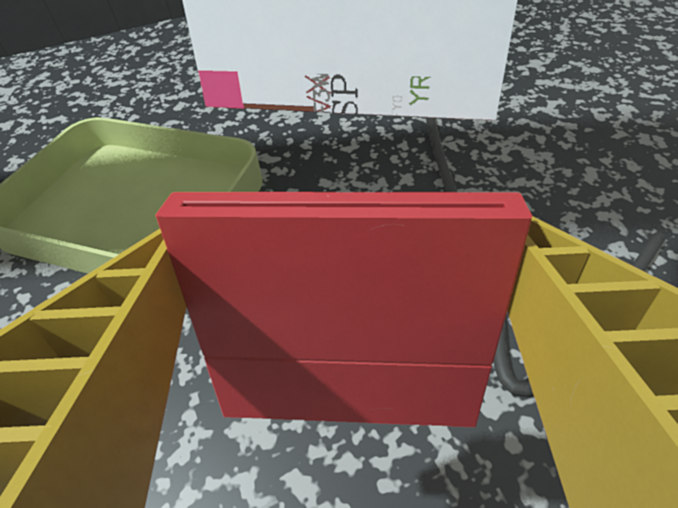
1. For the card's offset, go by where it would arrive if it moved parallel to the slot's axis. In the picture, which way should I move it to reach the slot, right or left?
left

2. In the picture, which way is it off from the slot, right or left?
right

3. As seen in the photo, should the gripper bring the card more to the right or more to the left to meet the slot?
It should bring it more to the left.

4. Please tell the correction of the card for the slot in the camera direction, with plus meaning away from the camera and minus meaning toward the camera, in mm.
-15.9 mm

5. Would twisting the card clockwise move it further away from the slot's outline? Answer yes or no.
Yes

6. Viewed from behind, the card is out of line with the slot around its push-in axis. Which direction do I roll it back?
Counterclockwise

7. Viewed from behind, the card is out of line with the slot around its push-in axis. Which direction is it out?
Clockwise
